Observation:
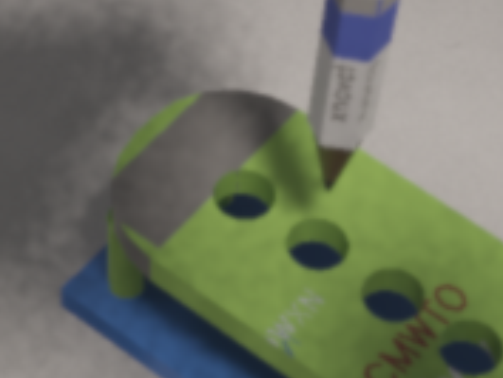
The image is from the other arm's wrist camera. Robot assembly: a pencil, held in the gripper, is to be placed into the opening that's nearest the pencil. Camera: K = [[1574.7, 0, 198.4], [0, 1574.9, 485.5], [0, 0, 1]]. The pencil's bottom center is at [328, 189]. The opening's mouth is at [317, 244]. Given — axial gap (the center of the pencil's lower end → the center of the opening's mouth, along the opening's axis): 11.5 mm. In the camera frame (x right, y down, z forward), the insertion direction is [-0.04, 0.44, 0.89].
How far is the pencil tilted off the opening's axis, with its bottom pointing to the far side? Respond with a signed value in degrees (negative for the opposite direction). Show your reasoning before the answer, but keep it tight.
If it were straight, the pencil would be seen about 38° from end-on
It's seen about 38° from end-on
Its tail end leans 38 - 38 = 0°
=> 0
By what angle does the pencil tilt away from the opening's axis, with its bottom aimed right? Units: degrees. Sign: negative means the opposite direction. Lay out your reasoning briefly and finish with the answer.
Bottom at [328, 189]
20 mm back along its center line: [348, 78]
If it were straight, that would be at [348, 78]
The difference has a component of 0.3 px left
At about 9.06 px/mm, that's 0.3 / 9.06 = 0.0 mm
Its tail end leans asin(0.0 / 20) = 0° that way
=> 0
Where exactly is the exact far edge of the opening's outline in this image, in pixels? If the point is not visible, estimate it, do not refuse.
[322, 218]
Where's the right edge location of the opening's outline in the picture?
[349, 249]
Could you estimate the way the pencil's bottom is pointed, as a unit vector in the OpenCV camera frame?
[-0.04, 0.44, 0.90]
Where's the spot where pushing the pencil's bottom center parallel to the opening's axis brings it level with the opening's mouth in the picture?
[318, 244]
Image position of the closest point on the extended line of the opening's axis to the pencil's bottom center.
[327, 189]
